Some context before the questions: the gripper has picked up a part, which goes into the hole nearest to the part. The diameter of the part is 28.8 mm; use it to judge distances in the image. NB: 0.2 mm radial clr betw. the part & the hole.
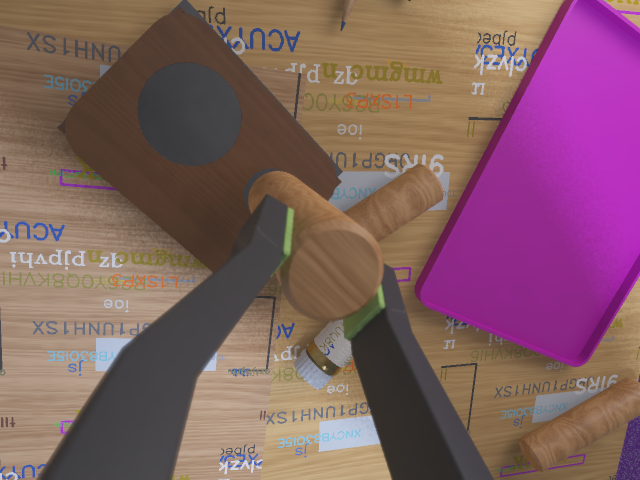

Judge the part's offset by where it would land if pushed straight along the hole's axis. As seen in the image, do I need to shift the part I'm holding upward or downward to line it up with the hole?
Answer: downward
